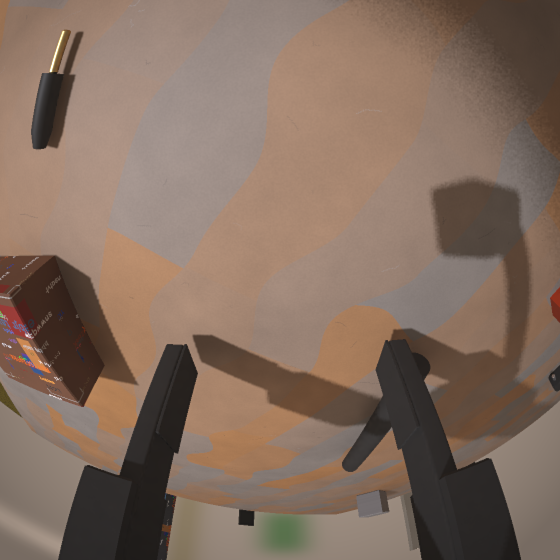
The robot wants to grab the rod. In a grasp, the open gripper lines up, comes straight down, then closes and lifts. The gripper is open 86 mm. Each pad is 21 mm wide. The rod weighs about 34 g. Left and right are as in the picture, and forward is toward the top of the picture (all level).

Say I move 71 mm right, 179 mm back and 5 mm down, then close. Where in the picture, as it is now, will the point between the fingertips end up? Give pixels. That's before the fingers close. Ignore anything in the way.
[354, 463]

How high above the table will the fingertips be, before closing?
7 mm

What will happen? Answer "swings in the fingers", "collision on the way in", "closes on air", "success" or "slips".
success
